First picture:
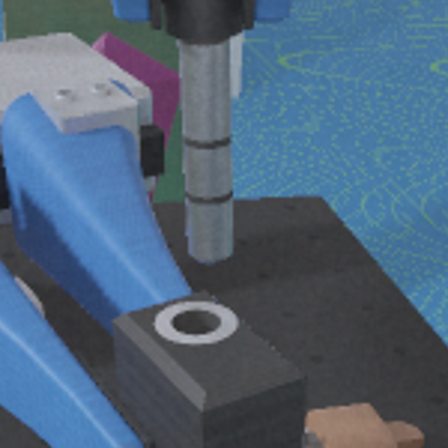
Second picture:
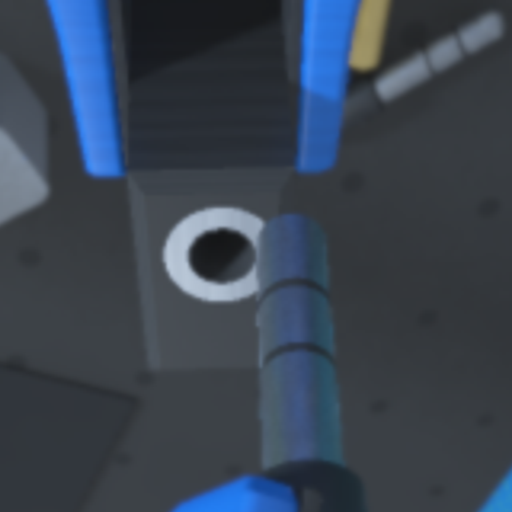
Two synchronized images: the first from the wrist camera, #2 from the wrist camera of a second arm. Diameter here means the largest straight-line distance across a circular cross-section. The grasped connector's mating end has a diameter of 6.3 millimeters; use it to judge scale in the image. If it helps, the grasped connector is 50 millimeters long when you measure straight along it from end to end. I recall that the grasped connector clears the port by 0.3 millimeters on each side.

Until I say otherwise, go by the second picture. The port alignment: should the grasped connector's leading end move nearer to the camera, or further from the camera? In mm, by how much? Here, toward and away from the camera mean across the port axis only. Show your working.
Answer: The second picture: tip at x=289, y=236, port at x=221, y=256
The first picture: tip at x=211, y=256, port at x=196, y=322
Let g be the gap along the axis, d the offset away from the second picture's camera, and s the offset to the right in the second picture
s ≈ 6.6 mm
In the second picture it looks -1.5 mm out along the axis: 0.65 g + 0.76 d - 0.03 s = -1.5
In the first picture it looks 9.1 mm out along the axis: 0.86 g - 0.43 d + 0.27 s = 9.1
Solving: g = 5.4 mm, d = -6.3 mm
Final answer: further, 6.3 mm
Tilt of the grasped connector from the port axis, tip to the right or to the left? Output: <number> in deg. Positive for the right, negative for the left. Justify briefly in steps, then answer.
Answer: Tip at x=289, y=236
20 mm back along its center line: x=299, y=401
If it were straight, that would be at x=303, y=403
The difference has a component of 3.7 px to the left
At about 12.12 px/mm, that's 3.7 / 12.12 = 0.3 mm
Its back end leans asin(0.3 / 20) = 1° that way, so its tip points to the right
Final answer: +1
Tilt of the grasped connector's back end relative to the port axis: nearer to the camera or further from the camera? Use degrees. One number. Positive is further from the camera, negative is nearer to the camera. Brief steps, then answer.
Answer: Tip at x=289, y=236
20 mm back along its center line: x=299, y=401
If it were straight, that would be at x=303, y=403
The difference has a component of 1.6 px nearer to the camera
At about 8.37 px/mm, that's 1.6 / 8.37 = 0.2 mm
Its back end leans asin(0.2 / 20) = 1° that way, so its tip points further from the camera
Final answer: -1
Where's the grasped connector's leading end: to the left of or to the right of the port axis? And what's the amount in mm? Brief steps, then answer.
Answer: Tip at x=289, y=236, port at x=221, y=256
Gap along the axis ≈ 5.4 mm
Pushed straight in, it lands at x=286, y=197
Its miss has a component of 68.1 px to the right
Scale that way ≈ 10.35 px/mm
Offset = 68.1 / 10.35 = 6.6 mm
Final answer: right, 6.6 mm
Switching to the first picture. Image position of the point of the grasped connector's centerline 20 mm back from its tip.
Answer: x=206, y=112
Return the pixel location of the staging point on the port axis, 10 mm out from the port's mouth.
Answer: x=194, y=255
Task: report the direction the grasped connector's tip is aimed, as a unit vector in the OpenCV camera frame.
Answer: [0.00, 0.77, 0.63]
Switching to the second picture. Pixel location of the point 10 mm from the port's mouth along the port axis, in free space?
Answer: x=224, y=329
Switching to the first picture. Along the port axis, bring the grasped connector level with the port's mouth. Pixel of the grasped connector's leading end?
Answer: x=211, y=290
